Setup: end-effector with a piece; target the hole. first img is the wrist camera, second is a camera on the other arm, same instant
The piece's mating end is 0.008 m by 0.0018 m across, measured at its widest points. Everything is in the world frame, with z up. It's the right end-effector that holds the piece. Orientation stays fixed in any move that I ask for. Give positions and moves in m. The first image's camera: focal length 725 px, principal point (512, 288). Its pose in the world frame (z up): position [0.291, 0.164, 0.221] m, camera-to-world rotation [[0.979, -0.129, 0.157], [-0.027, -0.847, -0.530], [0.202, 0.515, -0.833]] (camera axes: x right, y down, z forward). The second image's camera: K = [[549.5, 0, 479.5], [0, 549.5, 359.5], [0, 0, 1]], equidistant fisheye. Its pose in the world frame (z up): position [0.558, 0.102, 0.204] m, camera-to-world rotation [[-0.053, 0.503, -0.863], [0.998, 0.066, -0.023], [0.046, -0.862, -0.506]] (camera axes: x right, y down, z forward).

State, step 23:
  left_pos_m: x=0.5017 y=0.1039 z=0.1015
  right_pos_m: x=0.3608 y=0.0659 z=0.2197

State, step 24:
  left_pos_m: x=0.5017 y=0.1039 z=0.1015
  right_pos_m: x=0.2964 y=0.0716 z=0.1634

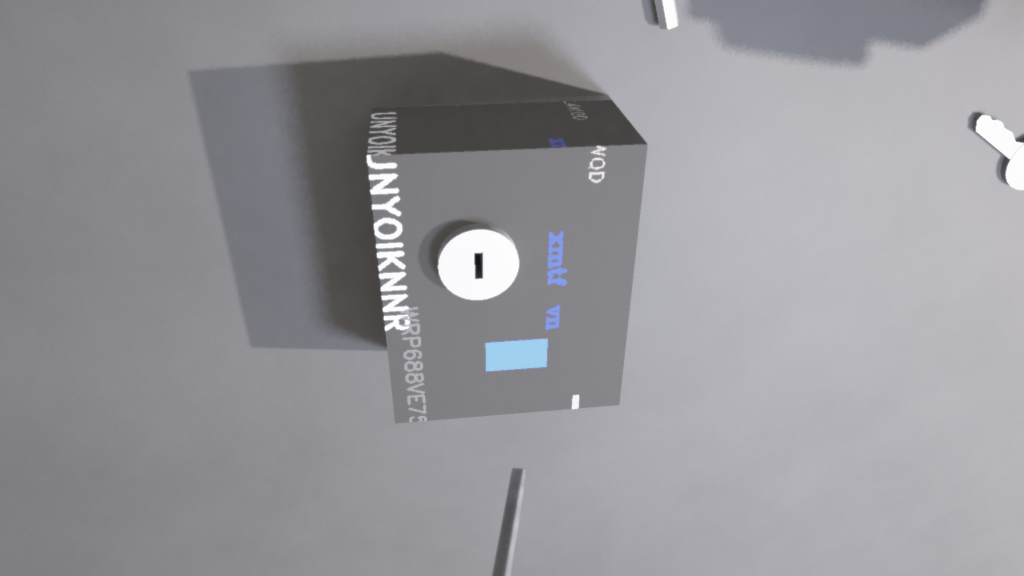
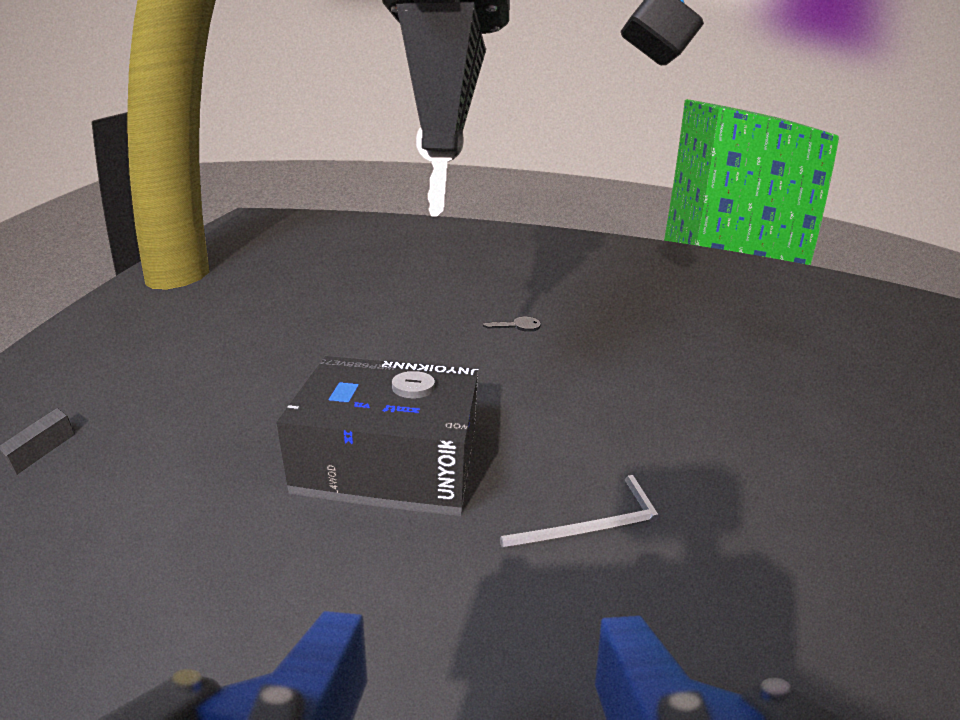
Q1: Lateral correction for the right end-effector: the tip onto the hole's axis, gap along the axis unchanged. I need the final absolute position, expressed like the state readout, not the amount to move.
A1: x=0.2968 y=0.0622 z=0.1635
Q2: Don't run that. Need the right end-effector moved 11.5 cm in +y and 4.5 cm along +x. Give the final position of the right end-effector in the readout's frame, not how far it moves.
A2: x=0.3414 y=0.1866 z=0.1634
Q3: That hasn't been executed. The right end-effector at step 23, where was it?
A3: x=0.3608 y=0.0659 z=0.2197
